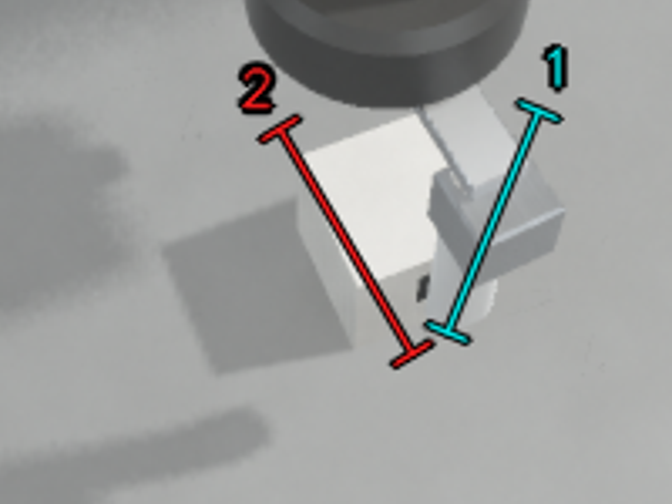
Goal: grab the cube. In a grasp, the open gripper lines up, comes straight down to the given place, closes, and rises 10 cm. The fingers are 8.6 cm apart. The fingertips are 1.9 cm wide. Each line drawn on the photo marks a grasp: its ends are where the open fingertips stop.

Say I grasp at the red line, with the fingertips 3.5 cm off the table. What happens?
It's held firmly, and lifts cleanly.
